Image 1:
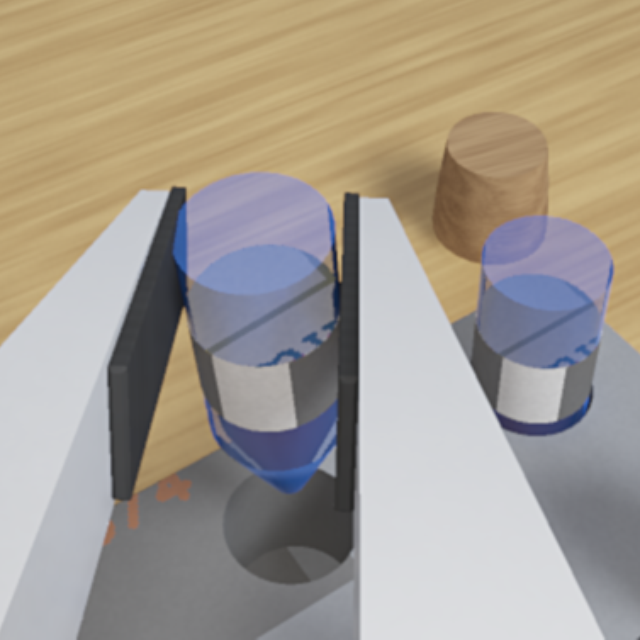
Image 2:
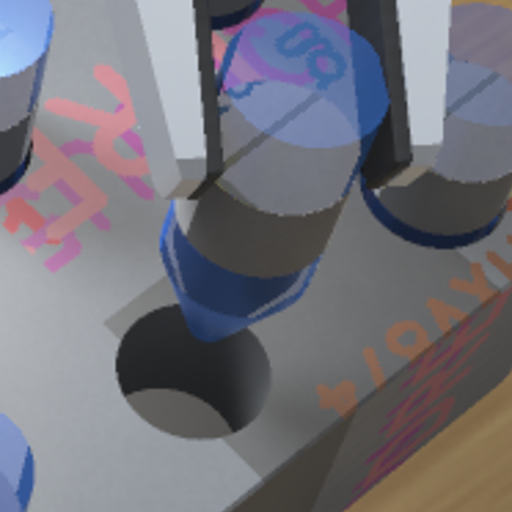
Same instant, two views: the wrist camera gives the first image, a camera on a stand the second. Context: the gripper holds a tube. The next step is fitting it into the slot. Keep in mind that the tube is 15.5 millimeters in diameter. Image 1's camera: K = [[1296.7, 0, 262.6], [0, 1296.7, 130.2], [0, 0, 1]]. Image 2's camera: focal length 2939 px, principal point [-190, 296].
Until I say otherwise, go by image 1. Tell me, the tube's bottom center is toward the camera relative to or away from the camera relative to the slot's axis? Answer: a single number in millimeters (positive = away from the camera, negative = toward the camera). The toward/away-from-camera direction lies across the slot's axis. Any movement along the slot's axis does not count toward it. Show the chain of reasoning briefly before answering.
Image 1: bottom at [289, 479], slot at [291, 521]
Image 2: bottom at [207, 326], slot at [193, 370]
Let g be the gap along the axis, d the offset away from image 1's camera, and s the offset to the right in image 1
s ≈ 0.0 mm
In image 1 it looks 4.7 mm out along the axis: 0.53 g + 0.85 d = 4.7
In image 2 it looks 4.8 mm out along the axis: 0.51 g - 0.74 d - 0.43 s = 4.8
Solving: g = 9.2 mm, d = -0.2 mm
Final answer: -0.2

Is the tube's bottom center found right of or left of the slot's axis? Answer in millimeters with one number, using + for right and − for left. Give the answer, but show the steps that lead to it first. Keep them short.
Bottom at [289, 479], slot at [291, 521]
Gap along the axis ≈ 9.2 mm
Pushed straight in, it lands at [291, 523]
Its miss has a component of 0.4 px right
Scale that way ≈ 8.28 px/mm
Offset = 0.4 / 8.28 = 0.0 mm
Final answer: 0.0

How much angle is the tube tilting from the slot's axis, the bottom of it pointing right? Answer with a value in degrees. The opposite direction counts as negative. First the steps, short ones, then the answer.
Bottom at [289, 479]
30 mm back along its center line: [265, 315]
If it were straight, that would be at [280, 307]
The difference has a component of 15.9 px left
At about 9.94 px/mm, that's 15.9 / 9.94 = 1.6 mm
Its back end leans asin(1.6 / 30) = 3° that way, so its bottom points right
Final answer: 3

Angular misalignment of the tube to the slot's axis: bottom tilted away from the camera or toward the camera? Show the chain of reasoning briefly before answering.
If it were straight, the tube would be seen about 34° from end-on
It's seen about 32° from end-on
Its back end leans 34 - 32 = 2° toward the camera, so its bottom points away from the camera
Final answer: Away
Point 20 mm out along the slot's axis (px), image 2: [226, 274]
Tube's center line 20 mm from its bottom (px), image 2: [250, 217]
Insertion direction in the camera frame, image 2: [-0.05, 0.51, 0.86]
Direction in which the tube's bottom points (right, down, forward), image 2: [-0.10, 0.54, 0.84]
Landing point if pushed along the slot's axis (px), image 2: [192, 369]
